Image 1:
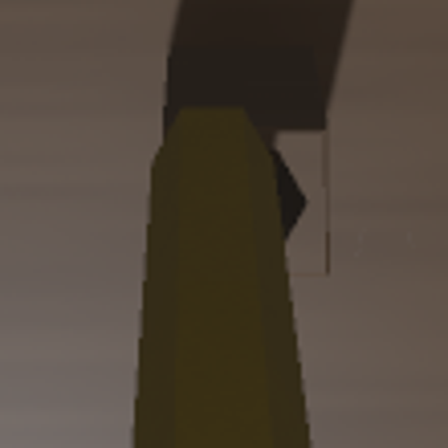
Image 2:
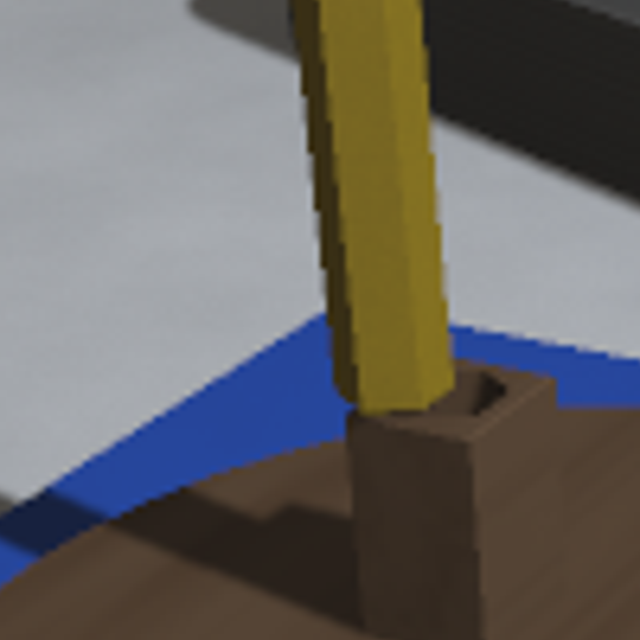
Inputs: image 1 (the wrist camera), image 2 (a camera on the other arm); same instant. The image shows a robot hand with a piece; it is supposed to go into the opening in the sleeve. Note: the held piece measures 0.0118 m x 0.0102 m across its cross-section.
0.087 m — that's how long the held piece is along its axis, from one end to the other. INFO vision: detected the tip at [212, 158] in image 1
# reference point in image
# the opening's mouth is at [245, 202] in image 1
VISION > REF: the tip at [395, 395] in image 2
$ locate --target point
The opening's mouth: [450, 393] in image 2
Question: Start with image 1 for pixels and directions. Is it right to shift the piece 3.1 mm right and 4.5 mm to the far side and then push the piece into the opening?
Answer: Yes. It's already straight, so go ahead.
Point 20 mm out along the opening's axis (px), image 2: [436, 204]
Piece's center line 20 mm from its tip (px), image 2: [376, 205]
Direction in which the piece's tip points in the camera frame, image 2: [0.03, 0.90, 0.44]
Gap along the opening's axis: 0.3 mm
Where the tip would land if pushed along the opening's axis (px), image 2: [395, 398]
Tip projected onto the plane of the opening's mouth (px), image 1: [212, 157]
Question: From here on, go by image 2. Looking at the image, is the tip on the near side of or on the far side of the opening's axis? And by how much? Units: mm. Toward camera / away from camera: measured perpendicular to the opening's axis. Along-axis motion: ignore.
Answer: 0.2 mm to the near side
